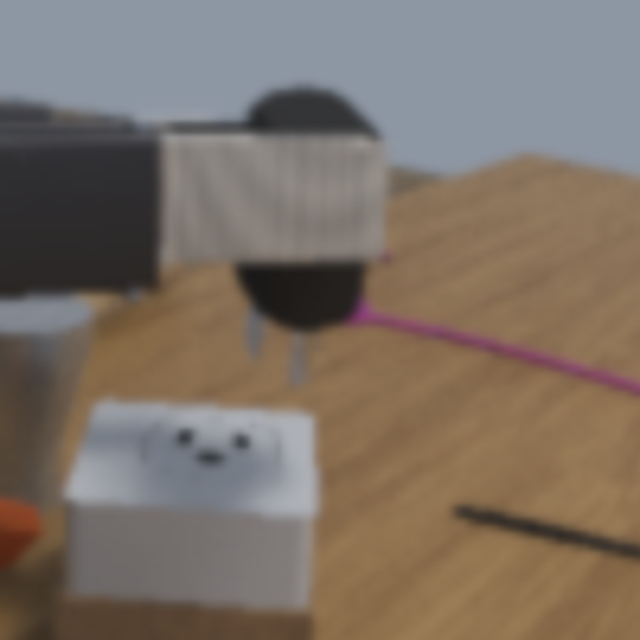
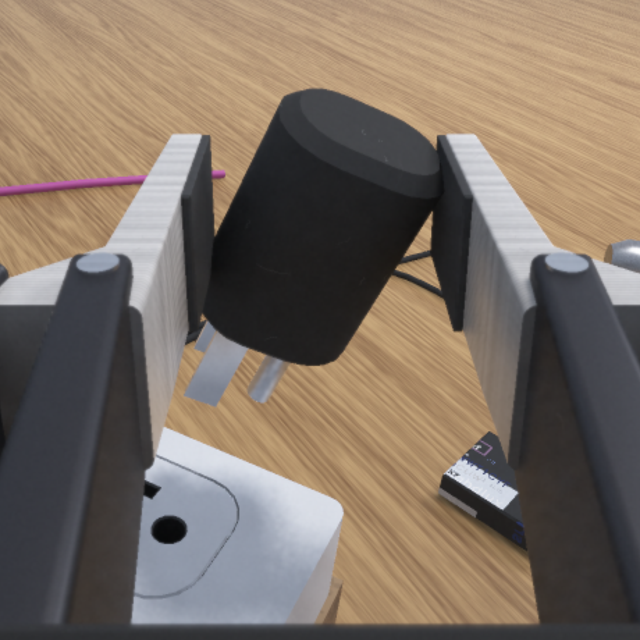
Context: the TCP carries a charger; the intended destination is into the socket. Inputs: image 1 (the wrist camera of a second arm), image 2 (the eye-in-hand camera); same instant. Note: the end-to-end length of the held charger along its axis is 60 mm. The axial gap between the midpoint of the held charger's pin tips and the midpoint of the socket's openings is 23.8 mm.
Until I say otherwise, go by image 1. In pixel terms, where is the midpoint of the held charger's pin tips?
x=289, y=363
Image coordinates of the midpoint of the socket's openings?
x=212, y=447
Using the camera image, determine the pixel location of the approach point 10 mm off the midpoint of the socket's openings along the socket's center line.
x=214, y=405
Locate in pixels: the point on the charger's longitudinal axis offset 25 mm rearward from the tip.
x=300, y=268
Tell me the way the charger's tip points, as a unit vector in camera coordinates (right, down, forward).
[0.00, 0.68, 0.73]
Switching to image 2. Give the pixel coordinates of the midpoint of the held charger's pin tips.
x=229, y=384
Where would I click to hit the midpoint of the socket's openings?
x=142, y=517
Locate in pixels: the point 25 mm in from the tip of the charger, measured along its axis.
x=281, y=290
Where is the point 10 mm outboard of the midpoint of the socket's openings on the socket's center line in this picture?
x=144, y=476
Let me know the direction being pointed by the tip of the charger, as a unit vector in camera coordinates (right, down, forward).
[-0.42, 0.78, 0.46]
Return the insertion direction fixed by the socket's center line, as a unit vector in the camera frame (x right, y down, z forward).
[-0.12, 0.91, 0.40]
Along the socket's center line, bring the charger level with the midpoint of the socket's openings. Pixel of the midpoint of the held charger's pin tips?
x=219, y=479
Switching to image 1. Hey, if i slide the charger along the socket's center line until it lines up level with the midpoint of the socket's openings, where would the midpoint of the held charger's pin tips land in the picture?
x=282, y=465
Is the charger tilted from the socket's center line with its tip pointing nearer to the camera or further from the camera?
further
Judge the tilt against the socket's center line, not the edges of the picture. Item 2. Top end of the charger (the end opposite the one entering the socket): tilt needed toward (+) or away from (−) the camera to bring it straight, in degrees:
-19°
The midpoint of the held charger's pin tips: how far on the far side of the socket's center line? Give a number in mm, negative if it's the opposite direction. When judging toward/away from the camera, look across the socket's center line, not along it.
-7.8
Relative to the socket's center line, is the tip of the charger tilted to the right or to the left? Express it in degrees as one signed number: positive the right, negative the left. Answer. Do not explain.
-1
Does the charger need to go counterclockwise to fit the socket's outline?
No
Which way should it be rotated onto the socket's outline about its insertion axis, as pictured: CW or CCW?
CW
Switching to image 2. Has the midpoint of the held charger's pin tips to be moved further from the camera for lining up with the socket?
no
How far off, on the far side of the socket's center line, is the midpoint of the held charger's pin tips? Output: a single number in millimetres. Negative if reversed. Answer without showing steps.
+10.5
